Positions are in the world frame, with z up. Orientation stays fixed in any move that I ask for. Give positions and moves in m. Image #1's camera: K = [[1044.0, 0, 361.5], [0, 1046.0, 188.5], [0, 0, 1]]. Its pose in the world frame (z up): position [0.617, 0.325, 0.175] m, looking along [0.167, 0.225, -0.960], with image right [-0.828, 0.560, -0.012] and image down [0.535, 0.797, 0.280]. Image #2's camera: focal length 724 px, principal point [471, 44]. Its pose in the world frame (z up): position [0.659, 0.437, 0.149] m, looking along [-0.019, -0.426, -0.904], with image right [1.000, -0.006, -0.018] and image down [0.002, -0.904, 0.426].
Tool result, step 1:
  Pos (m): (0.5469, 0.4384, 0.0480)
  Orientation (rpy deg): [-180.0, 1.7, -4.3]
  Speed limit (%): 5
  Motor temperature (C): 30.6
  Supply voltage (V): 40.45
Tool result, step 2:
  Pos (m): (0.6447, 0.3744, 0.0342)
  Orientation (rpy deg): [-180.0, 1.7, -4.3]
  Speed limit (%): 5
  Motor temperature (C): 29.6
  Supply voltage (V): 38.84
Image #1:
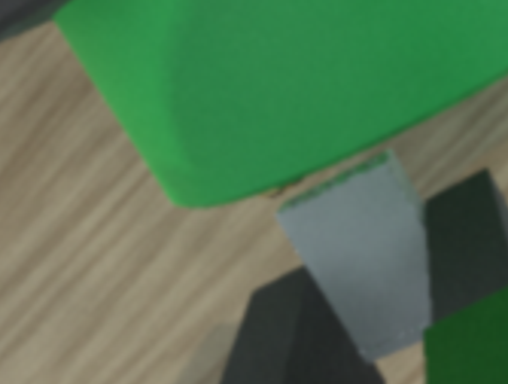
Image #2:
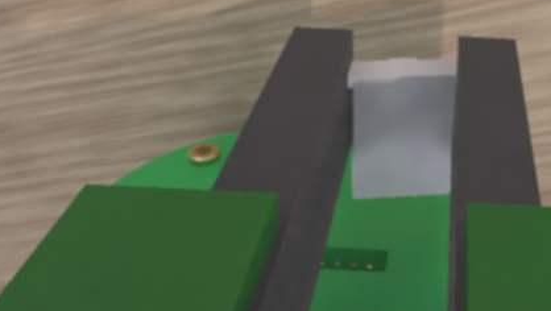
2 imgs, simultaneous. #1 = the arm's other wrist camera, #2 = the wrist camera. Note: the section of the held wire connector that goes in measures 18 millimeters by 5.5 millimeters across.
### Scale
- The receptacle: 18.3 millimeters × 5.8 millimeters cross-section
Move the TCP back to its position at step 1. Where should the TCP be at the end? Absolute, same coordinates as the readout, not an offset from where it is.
(0.5469, 0.4384, 0.0480)
